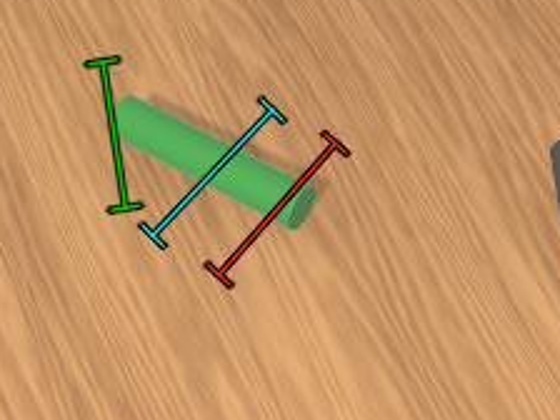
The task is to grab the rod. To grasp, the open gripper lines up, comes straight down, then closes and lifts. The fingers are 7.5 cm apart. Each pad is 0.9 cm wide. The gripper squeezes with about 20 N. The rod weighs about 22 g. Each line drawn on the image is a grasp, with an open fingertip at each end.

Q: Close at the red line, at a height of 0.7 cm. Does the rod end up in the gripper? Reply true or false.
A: true
